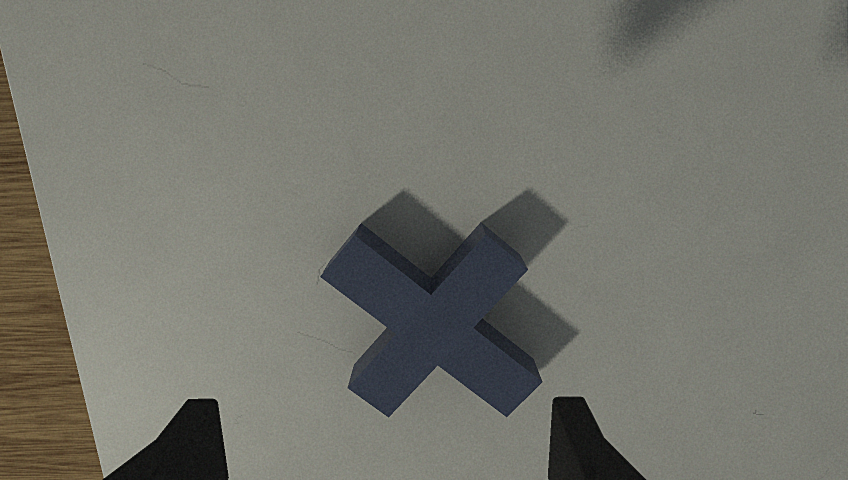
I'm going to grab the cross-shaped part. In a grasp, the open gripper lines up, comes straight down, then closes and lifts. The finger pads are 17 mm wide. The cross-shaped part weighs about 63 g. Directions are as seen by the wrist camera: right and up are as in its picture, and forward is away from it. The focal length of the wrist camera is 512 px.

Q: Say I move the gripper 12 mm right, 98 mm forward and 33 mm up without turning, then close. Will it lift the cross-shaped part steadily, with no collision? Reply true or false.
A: false

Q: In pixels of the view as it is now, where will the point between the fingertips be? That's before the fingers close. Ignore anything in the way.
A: (435, 260)

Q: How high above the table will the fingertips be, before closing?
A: 12 mm

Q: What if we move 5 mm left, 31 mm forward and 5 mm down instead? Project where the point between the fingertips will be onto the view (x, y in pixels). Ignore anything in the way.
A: (375, 412)

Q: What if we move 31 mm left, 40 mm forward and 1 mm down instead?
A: (286, 386)

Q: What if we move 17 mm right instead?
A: (468, 438)
